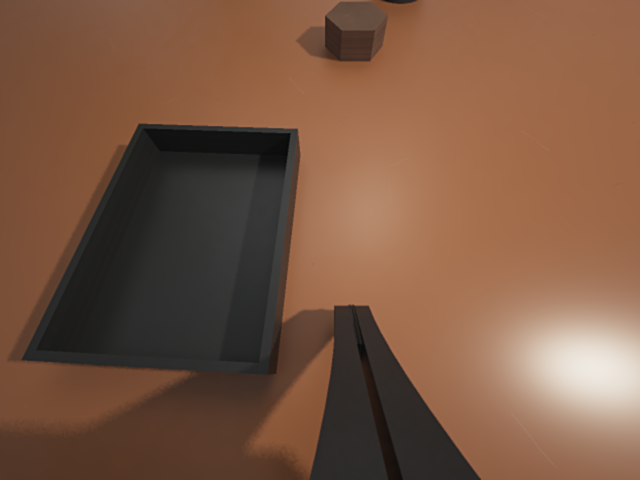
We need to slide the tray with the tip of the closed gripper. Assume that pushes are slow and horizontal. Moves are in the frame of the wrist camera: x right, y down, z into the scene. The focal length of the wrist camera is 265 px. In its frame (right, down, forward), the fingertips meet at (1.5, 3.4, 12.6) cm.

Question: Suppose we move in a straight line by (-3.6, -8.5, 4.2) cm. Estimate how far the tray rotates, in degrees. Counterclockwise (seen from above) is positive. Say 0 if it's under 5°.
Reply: 11
